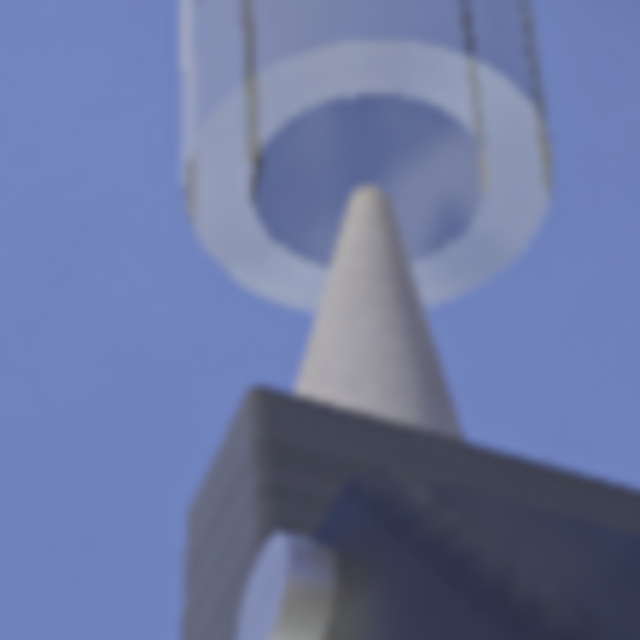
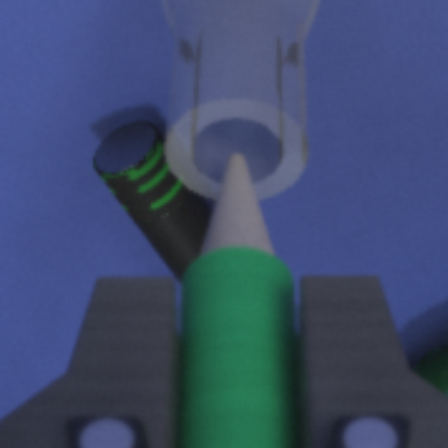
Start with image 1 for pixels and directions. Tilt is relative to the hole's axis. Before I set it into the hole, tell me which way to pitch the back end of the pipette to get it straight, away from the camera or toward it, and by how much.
Away from the camera by 2.8°
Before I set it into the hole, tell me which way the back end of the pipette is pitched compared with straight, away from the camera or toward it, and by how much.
Toward the camera by 2.8°
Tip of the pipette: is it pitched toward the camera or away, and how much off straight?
Away, 2.8°
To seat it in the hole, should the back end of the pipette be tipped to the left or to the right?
right
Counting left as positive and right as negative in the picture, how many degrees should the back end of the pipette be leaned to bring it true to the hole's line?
-2.6°
